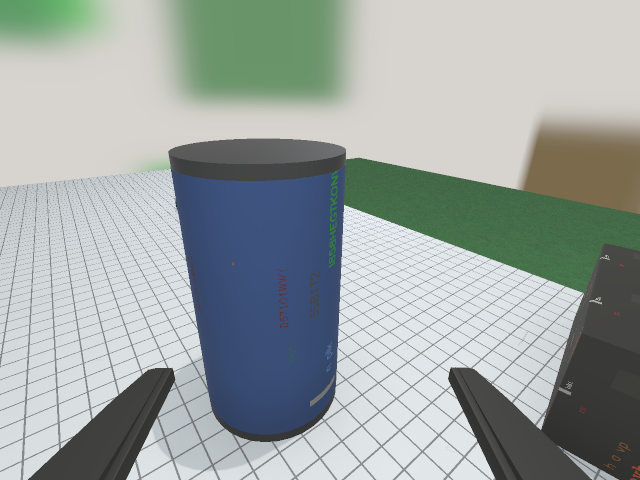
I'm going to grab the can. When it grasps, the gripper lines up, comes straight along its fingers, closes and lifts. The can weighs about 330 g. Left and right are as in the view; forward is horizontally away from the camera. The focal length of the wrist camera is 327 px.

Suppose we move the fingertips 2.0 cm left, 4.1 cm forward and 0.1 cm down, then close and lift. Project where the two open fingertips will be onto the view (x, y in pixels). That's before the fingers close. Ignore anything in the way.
[168, 300] and [368, 300]

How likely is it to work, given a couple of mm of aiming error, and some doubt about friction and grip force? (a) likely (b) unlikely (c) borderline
c
